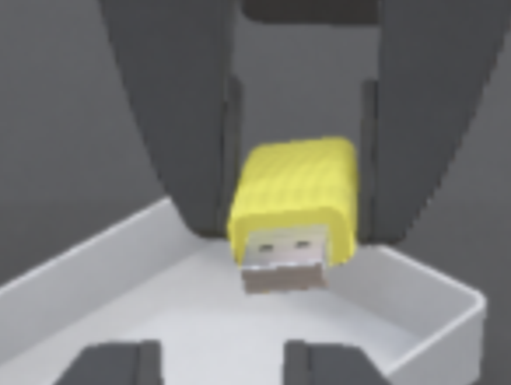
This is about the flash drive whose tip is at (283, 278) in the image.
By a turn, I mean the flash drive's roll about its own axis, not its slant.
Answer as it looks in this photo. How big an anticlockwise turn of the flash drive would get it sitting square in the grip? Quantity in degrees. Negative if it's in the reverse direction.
-9
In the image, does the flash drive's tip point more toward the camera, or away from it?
Toward
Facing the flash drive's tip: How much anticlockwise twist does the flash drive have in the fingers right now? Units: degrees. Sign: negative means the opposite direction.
9
